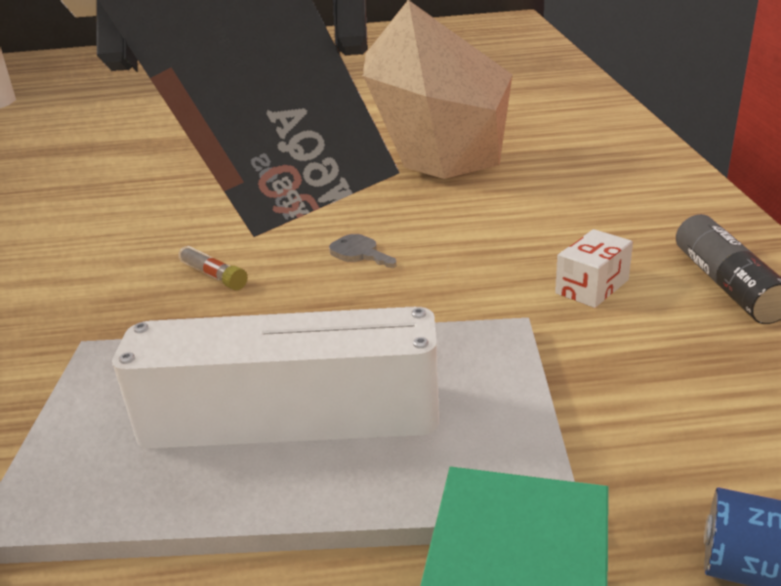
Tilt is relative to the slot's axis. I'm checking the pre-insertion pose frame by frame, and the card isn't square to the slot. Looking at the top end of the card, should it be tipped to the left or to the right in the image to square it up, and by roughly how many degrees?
To the right, about 22°
